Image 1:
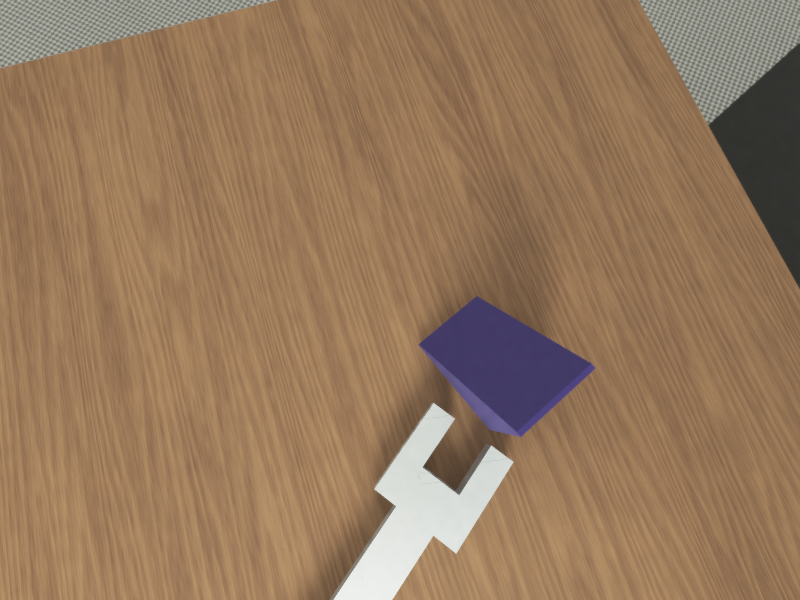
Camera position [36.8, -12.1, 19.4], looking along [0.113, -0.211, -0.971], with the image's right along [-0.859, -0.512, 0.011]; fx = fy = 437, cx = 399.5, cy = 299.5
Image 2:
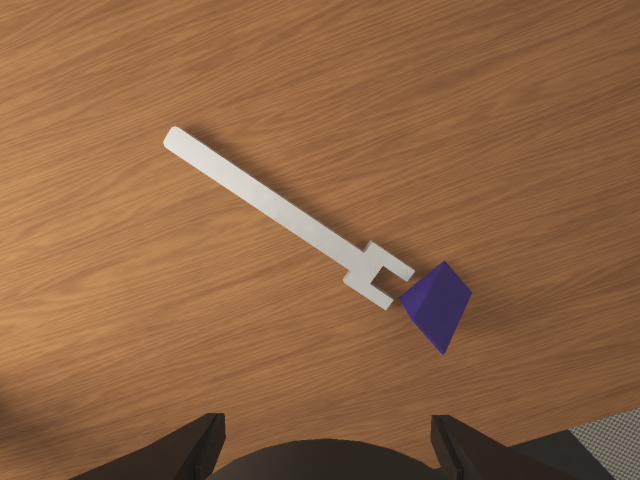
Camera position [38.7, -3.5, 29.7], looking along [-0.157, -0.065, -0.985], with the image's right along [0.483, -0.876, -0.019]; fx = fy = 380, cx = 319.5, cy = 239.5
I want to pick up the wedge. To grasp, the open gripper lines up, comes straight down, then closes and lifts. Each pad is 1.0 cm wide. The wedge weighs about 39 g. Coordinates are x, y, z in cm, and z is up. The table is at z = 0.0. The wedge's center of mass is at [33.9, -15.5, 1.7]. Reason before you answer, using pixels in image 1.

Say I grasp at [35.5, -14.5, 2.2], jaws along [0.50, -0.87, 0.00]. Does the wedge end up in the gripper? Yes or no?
Open fingertips: [457, 468] and [455, 282]
Their height above the table: 2.2 cm
Way in: clear.
The fingers overlap it by 0.9 cm from their tips.
They meet a corner or a slope.
That's too steep for friction to hold.
Answer: No
